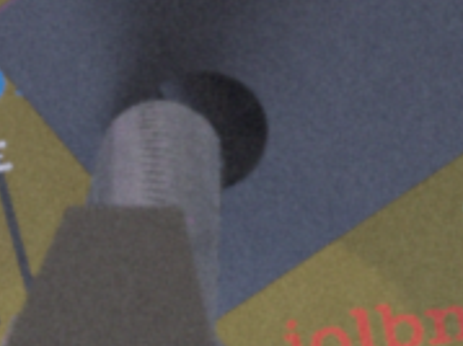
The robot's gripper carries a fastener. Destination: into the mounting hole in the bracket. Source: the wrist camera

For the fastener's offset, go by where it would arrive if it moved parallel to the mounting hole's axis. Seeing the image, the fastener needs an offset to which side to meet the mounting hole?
The right
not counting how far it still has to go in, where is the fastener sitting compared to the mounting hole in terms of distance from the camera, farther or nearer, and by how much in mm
farther, 5 mm
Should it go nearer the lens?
Yes
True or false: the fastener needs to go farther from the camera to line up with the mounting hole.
False
